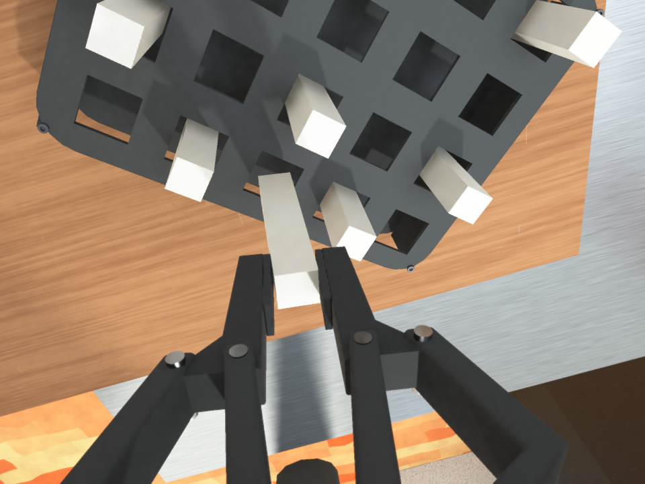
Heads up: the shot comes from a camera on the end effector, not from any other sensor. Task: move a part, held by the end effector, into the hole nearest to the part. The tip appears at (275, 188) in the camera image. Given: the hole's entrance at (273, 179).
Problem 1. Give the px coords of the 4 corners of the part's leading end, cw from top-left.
(257, 175), (289, 172), (292, 200), (261, 203)
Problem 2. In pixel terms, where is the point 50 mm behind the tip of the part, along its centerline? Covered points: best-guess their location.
(289, 250)
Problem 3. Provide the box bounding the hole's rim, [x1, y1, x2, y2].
[242, 150, 304, 206]
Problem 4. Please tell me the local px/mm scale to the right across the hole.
2.1
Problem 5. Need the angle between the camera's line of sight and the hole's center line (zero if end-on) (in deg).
25°
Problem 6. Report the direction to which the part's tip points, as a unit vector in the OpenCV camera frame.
[-0.18, -0.56, 0.81]
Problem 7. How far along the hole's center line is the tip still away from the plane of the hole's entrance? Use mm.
10.8 mm
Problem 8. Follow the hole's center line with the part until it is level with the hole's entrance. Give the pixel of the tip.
(274, 178)
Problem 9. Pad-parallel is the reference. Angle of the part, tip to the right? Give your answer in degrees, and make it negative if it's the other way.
-4
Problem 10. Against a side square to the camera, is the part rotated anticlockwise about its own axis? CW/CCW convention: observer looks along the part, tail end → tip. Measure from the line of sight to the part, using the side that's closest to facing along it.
no
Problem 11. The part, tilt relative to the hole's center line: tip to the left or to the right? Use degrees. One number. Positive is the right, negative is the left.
-2
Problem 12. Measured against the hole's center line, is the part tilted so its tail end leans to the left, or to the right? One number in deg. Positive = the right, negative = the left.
2
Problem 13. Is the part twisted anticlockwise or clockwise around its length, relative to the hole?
anticlockwise
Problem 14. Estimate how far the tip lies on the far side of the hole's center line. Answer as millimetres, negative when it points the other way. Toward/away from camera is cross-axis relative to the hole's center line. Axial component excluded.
-0.7
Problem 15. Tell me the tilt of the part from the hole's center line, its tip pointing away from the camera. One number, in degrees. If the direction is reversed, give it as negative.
-1
